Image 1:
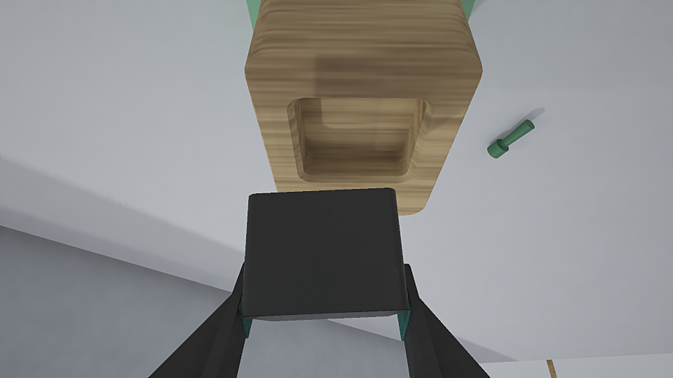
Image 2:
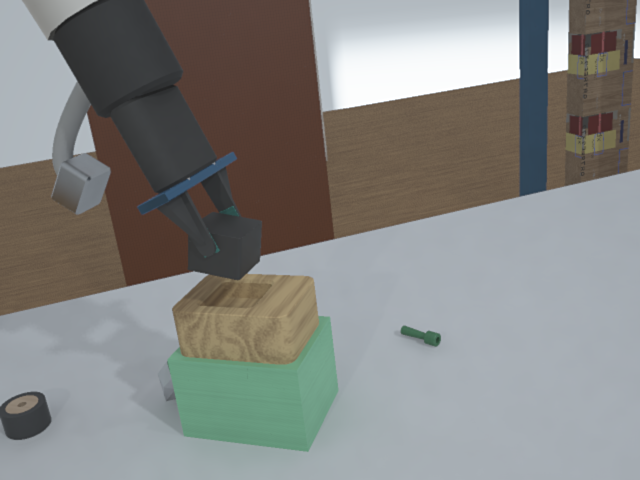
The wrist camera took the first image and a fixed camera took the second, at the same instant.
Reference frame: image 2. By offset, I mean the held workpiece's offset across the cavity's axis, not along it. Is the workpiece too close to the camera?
Yes.
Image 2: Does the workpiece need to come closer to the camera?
No.
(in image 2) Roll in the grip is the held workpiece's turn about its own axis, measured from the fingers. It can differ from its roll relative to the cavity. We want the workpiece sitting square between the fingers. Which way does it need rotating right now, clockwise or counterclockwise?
It needs rotating clockwise, by 2°.
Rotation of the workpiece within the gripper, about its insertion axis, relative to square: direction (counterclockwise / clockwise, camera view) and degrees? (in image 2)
counterclockwise, 2°
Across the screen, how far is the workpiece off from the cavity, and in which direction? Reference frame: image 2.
4.6 mm to the left
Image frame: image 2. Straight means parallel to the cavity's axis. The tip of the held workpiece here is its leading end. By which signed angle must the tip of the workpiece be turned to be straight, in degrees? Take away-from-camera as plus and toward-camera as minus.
-2°
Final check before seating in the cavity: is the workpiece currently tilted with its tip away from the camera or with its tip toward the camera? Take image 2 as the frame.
It is tilted with its tip 2° away from the camera.
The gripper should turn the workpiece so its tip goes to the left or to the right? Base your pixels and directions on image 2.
So the tip goes to the right.
